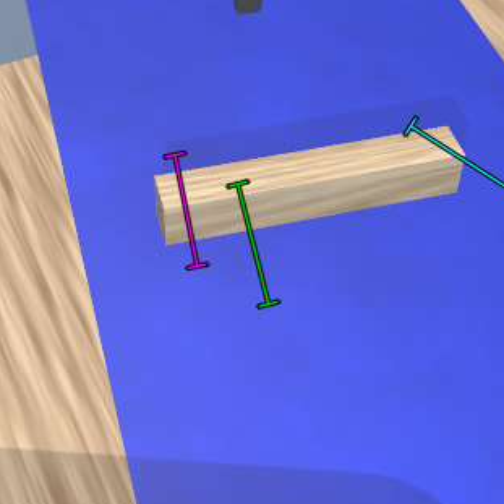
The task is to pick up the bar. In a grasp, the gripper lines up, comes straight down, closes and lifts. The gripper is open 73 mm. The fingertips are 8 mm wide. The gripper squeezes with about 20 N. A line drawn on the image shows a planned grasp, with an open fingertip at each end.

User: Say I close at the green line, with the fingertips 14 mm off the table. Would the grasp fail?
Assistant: Yes.
